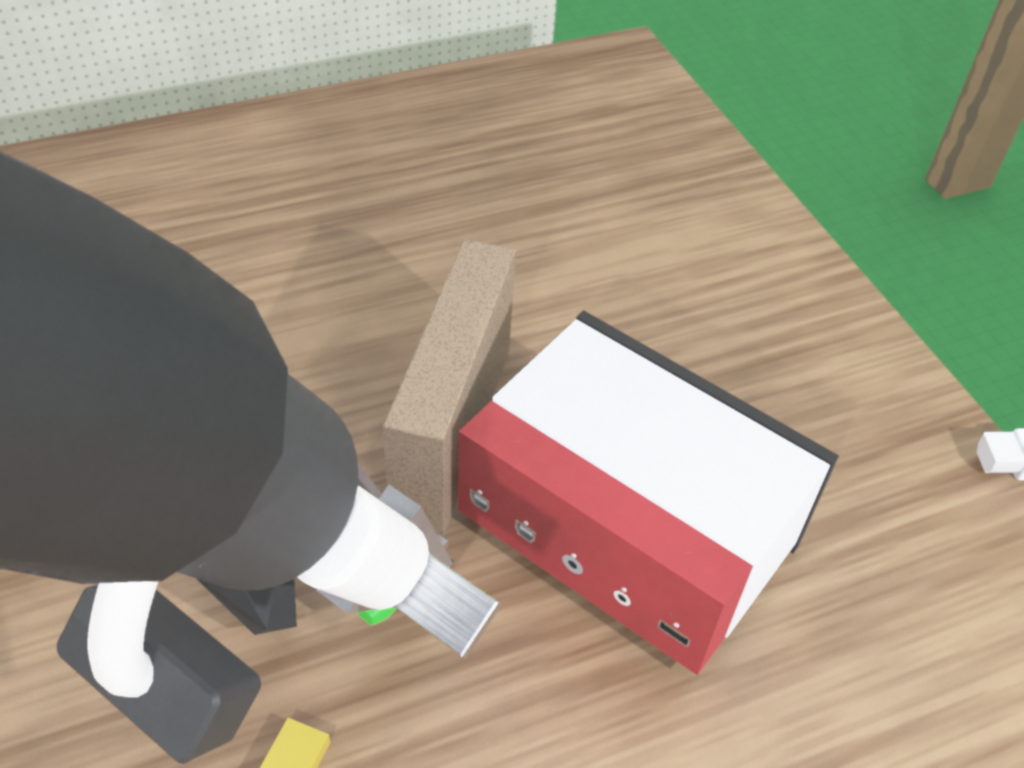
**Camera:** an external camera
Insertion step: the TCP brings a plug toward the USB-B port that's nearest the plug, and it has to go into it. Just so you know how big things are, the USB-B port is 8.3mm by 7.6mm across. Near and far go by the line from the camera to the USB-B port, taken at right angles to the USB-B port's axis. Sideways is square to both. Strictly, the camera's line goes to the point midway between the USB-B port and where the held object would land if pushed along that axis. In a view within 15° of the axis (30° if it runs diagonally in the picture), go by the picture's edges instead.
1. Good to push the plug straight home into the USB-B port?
Yes. It's lined up and straight, so guide it straight in.

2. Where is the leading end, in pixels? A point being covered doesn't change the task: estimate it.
(440, 539)

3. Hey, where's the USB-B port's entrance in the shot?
(479, 501)

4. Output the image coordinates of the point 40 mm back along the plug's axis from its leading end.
(371, 608)

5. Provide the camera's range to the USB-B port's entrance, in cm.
45.2 cm

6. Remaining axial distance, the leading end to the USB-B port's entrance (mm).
24.4 mm

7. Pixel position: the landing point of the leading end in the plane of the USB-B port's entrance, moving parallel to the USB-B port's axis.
(479, 501)

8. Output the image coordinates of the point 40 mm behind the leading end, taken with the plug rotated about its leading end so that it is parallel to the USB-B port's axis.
(372, 608)
